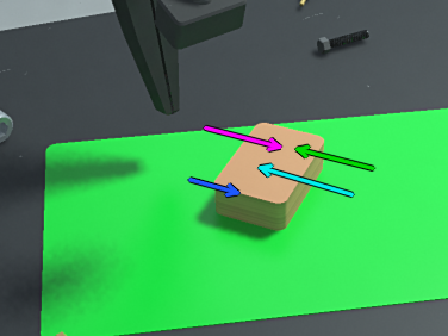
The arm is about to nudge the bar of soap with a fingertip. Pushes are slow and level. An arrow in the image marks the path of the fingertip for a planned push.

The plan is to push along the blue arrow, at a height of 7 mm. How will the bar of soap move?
It slides, and turns counterclockwise by about 15° (seen from above).
